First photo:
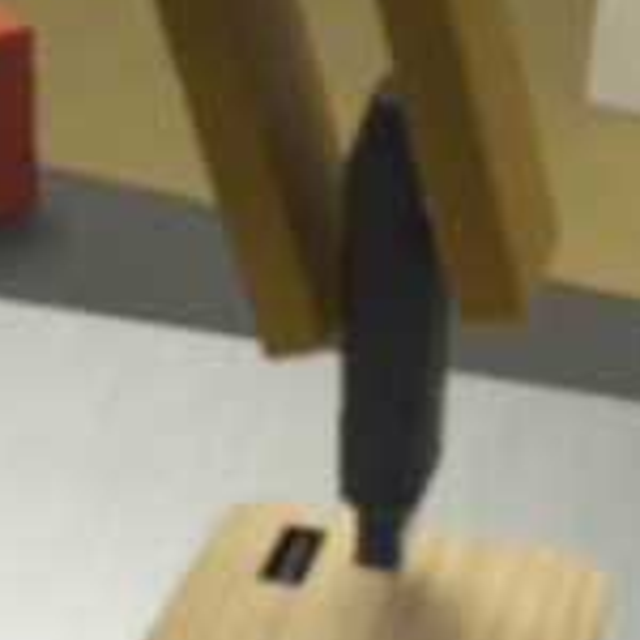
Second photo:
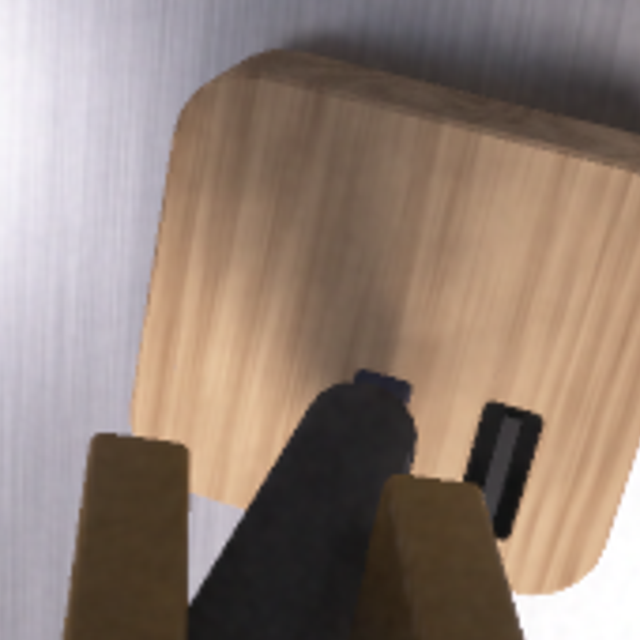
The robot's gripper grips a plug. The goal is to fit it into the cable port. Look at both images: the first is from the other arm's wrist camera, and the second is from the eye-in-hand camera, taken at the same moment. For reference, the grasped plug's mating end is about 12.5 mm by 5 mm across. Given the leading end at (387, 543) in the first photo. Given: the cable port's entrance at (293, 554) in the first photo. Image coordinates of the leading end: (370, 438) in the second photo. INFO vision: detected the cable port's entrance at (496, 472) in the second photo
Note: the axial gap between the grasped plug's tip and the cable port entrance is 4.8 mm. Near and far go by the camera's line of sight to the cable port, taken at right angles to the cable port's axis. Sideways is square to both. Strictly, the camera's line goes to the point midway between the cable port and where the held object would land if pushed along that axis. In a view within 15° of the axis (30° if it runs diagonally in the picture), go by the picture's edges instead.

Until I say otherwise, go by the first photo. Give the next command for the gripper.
Move the plug 10.1 mm left and 4.2 mm away from the camera. Then guide it straight in.
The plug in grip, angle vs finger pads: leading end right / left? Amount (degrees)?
Left, 17 degrees
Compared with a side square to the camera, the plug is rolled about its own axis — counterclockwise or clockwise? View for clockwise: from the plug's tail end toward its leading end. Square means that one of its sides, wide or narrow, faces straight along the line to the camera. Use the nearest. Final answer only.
Clockwise
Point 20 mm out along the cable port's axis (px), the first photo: (301, 393)
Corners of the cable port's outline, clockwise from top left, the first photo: (285, 521), (331, 529), (301, 589), (253, 580)
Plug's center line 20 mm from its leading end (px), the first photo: (394, 374)
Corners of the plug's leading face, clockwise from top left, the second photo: (356, 365), (414, 381), (383, 509), (328, 493)
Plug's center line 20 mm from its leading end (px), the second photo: (315, 548)
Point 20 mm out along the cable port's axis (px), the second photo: (452, 577)
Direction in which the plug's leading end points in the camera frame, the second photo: [0.30, -0.44, 0.85]
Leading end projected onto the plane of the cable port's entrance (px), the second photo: (383, 417)
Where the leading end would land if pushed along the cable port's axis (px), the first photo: (384, 580)
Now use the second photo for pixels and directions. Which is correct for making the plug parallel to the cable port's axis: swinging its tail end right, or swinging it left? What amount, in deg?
Left, 2 degrees
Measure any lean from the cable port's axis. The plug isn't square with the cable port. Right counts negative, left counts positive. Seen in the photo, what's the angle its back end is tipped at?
-2°
